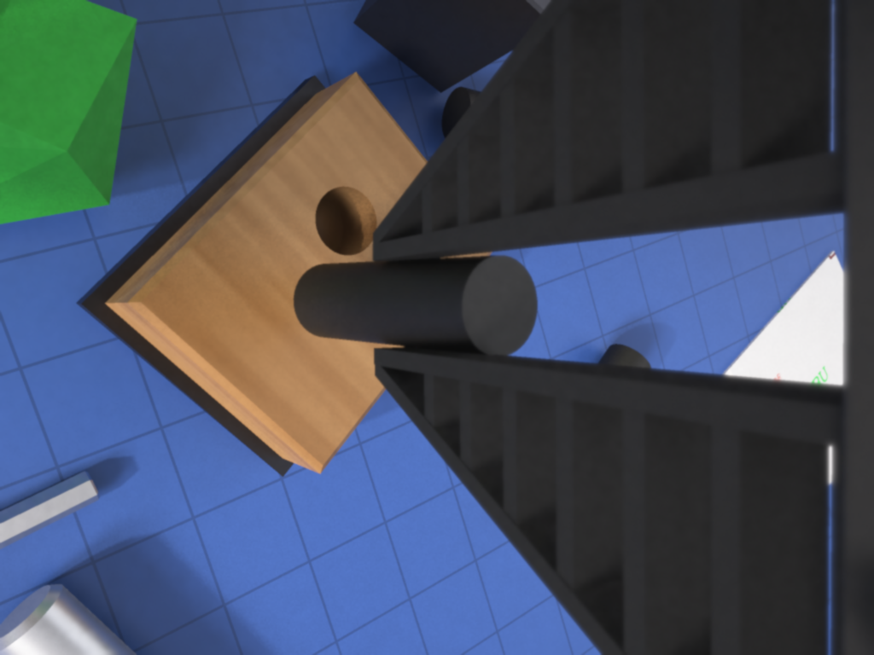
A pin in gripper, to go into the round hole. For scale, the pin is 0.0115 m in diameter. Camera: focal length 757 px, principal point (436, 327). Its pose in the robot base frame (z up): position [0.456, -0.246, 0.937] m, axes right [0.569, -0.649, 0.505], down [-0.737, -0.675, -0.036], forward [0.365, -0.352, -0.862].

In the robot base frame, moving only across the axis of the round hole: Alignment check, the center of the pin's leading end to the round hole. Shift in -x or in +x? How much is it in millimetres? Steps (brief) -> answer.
Move down in the image ≈ -12.3 mm, along [-0.62, -0.78, -0.07]
Move away from the camera ≈ 10.1 mm, along [0.78, -0.62, -0.05]
x: -12.3 × -0.62 + 10.1 × 0.78 = 15.5 mm
So: +x, 15.5 mm
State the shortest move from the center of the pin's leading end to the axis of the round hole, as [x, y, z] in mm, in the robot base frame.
[15.6, 3.4, 0.3]
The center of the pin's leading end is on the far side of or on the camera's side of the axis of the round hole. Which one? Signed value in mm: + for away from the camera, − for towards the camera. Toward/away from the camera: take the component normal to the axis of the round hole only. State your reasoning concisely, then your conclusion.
Tip at (327, 300), round hole at (346, 221)
Gap along the axis ≈ 9.3 mm
Pushed straight in, it lands at (302, 301)
Its miss has a component of 54.8 px towards the camera
Scale that way ≈ 5.43 px/mm
Offset = 54.8 / 5.43 = 10.1 mm
So: -10.1
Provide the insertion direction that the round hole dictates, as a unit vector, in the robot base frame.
[0.00, 0.08, -1.00]
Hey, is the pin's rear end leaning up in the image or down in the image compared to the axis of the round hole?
down
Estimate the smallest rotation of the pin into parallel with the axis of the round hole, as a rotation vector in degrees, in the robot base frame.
[-3, -1, 0]
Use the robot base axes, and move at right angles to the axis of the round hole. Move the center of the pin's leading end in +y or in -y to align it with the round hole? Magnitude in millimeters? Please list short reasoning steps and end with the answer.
Move down in the image ≈ -12.3 mm, along [-0.62, -0.78, -0.07]
Move away from the camera ≈ 10.1 mm, along [0.78, -0.62, -0.05]
y: -12.3 × -0.78 + 10.1 × -0.62 = 3.3 mm
So: +y, 3.3 mm
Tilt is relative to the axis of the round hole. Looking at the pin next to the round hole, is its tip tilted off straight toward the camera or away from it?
Its tip is tilted off toward the camera.
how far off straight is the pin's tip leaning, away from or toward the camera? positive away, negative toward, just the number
-3°
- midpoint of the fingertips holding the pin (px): (390, 304)
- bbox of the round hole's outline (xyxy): [315, 186, 376, 255]
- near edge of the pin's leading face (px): (293, 306)
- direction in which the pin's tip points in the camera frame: [-0.61, -0.04, 0.79]
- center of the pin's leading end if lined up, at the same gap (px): (373, 215)
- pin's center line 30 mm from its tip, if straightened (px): (435, 298)
